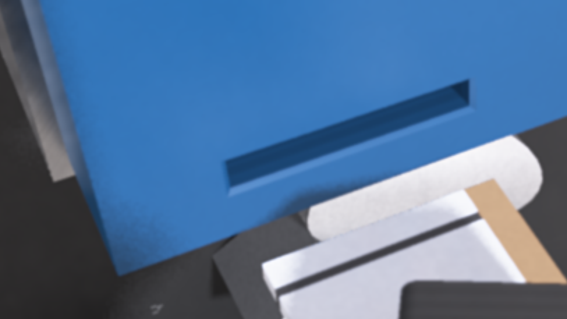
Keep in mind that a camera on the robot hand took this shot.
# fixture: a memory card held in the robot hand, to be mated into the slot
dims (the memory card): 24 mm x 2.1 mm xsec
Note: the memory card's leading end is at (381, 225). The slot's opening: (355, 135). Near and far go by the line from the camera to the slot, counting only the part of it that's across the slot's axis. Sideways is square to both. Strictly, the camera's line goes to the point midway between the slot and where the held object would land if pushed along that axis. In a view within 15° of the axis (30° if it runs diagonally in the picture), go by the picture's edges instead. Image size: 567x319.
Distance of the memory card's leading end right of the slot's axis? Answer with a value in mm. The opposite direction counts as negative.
-2.7
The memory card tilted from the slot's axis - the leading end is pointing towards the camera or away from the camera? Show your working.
If it were straight, the memory card would be seen about 49° from end-on
It's seen about 54° from end-on
Its back end leans 54 - 49 = 5° away from the camera, so its leading end points towards the camera
Answer: towards
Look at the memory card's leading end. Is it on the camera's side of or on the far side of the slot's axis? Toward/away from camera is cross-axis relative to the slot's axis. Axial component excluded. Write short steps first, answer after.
Leading end at (381, 225), slot at (355, 135)
Gap along the axis ≈ 7.5 mm
Pushed straight in, it lands at (350, 177)
Its miss has a component of 32.5 px away from the camera
Scale that way ≈ 7.17 px/mm
Offset = 32.5 / 7.17 = 4.5 mm
Answer: far side
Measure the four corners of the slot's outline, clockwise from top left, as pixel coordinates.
(226, 164), (471, 81), (471, 108), (232, 191)
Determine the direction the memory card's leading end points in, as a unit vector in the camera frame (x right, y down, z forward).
[-0.47, -0.65, 0.59]
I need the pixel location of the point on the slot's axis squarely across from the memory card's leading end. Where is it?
(387, 182)
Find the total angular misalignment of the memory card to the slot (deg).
6°
